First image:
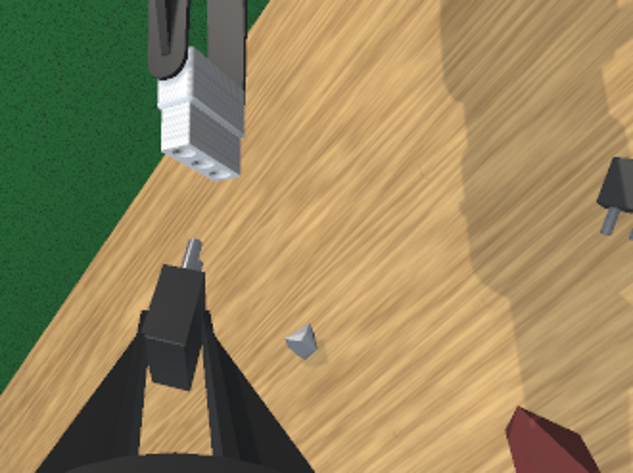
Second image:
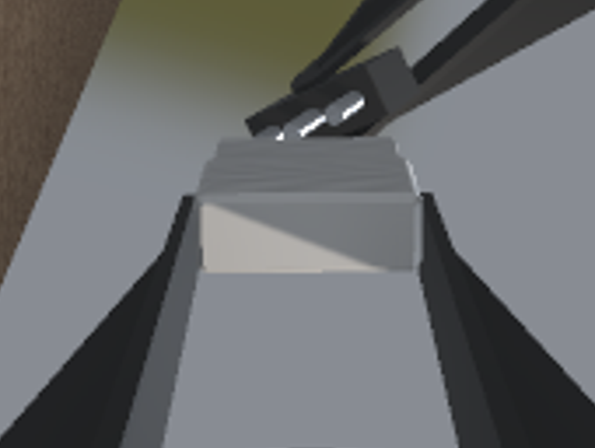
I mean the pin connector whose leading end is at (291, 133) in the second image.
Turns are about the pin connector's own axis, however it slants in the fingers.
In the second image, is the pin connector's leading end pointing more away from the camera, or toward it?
toward
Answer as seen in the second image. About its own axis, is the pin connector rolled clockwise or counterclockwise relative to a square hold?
clockwise
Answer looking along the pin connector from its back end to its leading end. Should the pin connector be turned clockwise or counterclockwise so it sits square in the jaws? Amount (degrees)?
4° clockwise
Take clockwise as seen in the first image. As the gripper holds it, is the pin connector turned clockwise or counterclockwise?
counterclockwise
